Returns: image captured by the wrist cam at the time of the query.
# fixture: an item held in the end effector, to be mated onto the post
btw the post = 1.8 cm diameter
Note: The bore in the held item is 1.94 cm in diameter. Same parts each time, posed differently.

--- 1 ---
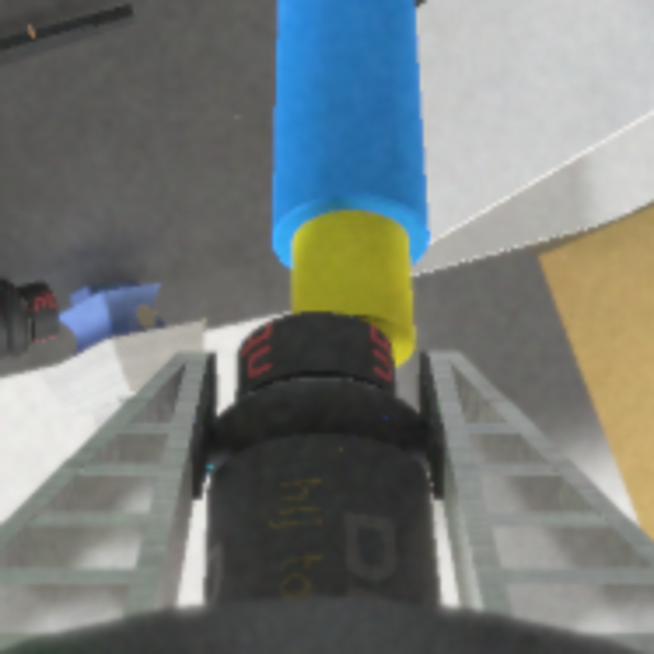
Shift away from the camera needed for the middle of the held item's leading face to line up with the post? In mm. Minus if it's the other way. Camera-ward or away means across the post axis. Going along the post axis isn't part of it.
2.7

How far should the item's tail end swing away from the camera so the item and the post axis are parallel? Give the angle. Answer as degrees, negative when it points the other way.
7
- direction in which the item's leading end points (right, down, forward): [-0.03, -0.76, 0.65]

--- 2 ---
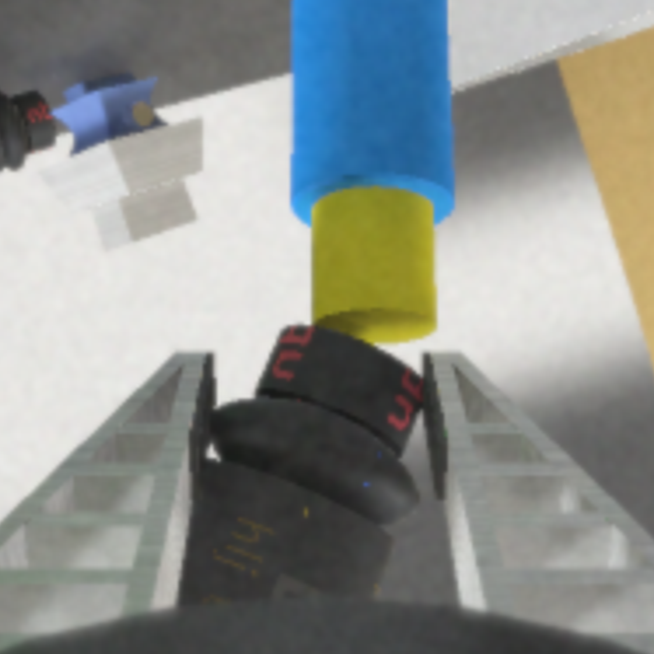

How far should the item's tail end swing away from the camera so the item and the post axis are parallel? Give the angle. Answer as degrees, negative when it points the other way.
2
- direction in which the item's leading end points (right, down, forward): [0.38, -0.86, 0.34]

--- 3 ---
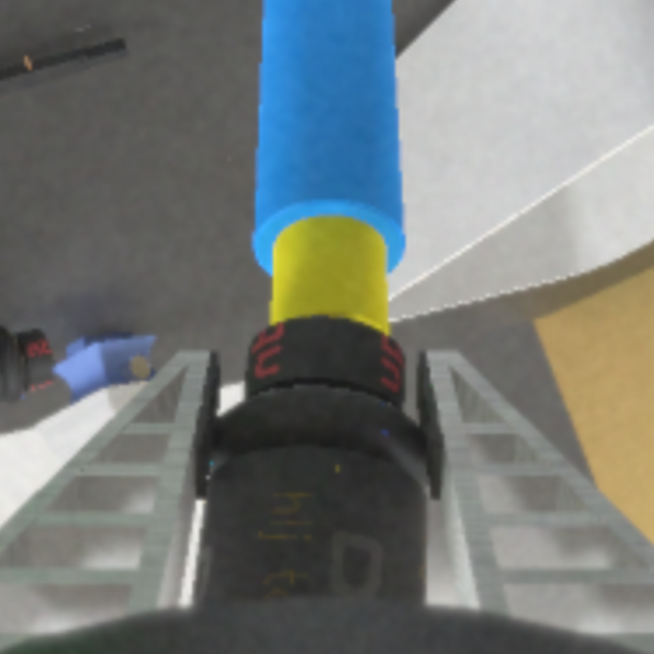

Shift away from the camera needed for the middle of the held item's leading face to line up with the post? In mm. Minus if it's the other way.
7.8

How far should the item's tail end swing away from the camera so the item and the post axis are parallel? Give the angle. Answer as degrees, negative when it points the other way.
-1
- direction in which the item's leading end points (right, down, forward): [0.07, -0.80, 0.59]

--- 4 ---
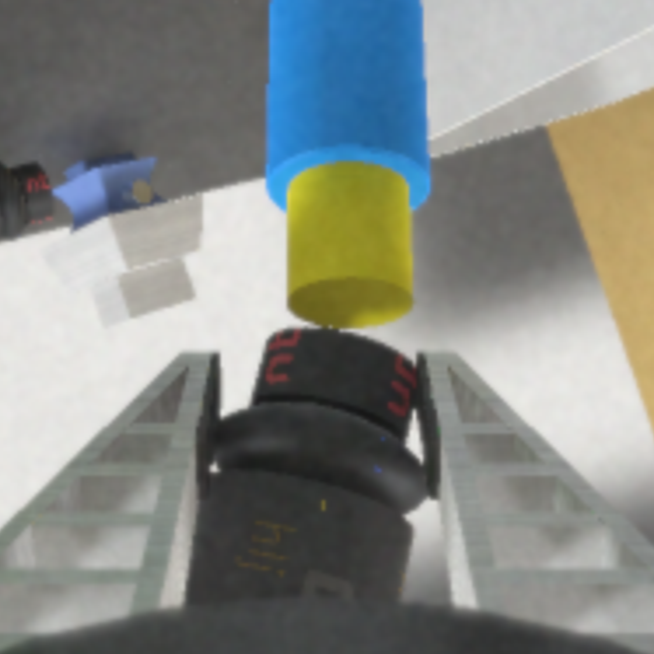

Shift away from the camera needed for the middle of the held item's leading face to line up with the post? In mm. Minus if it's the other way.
-4.0

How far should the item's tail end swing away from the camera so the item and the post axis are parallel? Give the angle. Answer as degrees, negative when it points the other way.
0
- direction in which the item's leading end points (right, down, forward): [0.23, -0.88, 0.42]

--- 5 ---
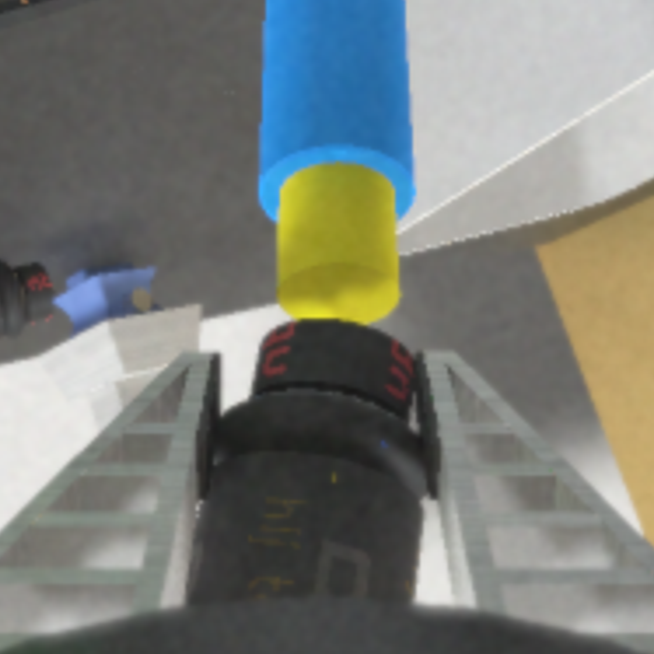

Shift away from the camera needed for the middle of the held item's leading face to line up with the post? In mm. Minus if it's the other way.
0.0

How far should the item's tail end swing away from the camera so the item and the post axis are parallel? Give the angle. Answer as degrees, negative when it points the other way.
0
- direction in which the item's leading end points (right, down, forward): [0.15, -0.82, 0.55]

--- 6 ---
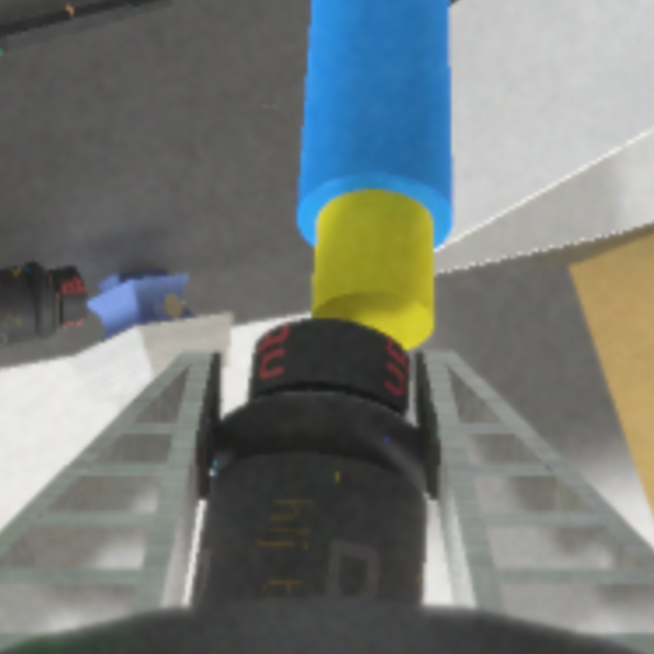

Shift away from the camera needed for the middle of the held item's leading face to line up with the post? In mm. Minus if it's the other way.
2.6

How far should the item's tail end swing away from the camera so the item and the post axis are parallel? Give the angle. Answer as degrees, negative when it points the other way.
0
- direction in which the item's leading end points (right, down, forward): [0.10, -0.82, 0.56]

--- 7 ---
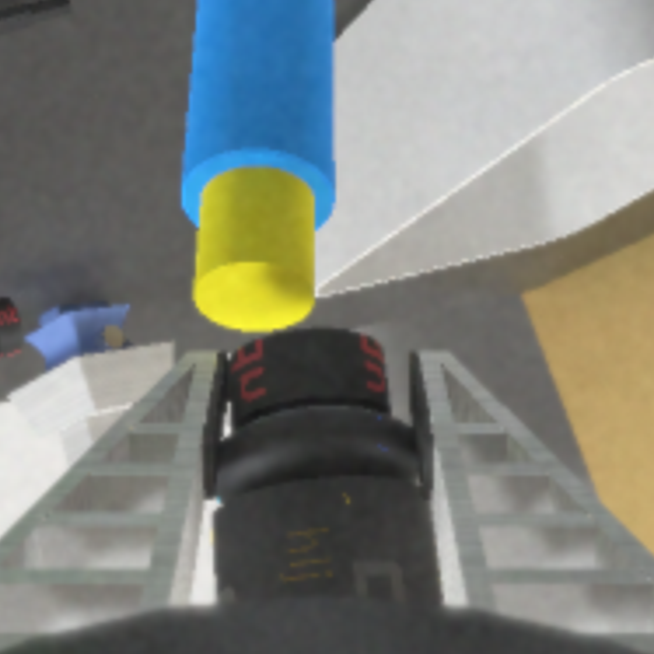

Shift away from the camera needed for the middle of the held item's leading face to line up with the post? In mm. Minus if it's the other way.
1.8

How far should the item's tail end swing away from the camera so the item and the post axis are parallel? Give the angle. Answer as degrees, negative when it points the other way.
-9
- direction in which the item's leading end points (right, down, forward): [-0.10, -0.89, 0.45]

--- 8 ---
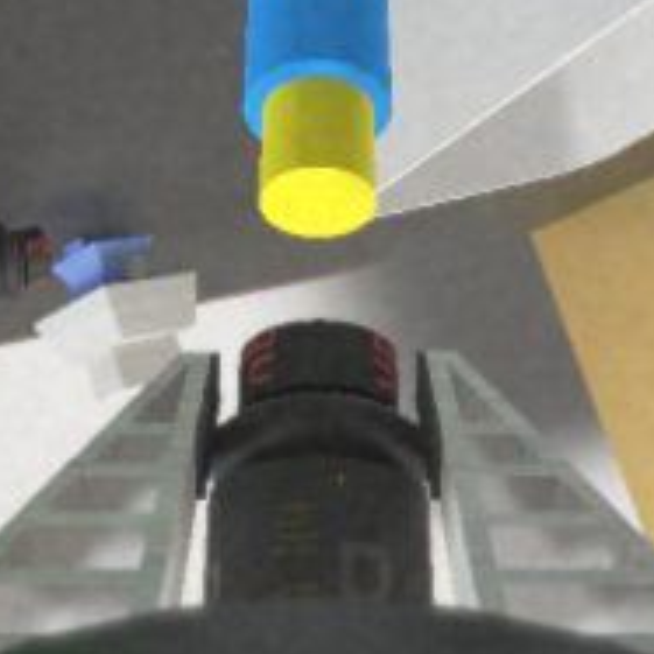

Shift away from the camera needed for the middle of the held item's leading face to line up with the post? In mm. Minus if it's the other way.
0.0

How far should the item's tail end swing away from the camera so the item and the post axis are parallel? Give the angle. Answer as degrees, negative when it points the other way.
0
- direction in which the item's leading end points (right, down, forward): [0.00, -0.83, 0.55]
